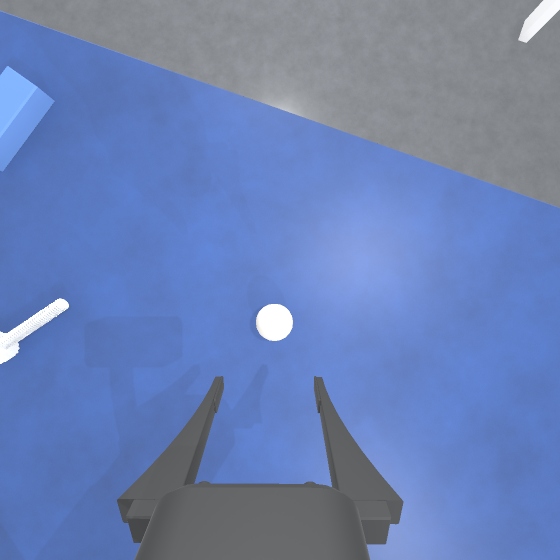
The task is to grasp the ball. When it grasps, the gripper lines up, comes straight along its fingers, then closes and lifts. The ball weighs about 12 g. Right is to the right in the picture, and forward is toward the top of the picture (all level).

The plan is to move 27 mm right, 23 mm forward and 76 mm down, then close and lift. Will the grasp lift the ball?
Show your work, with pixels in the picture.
Open fingertips: (272, 326) and (334, 326)
Their height above the table: 23 mm
Way in: a finger hits the ball at (272, 331).
Answer: No

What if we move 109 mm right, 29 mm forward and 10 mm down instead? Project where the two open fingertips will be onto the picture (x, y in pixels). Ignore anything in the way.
(394, 331) and (480, 331)

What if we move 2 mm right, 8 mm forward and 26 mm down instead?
(235, 357) and (312, 357)
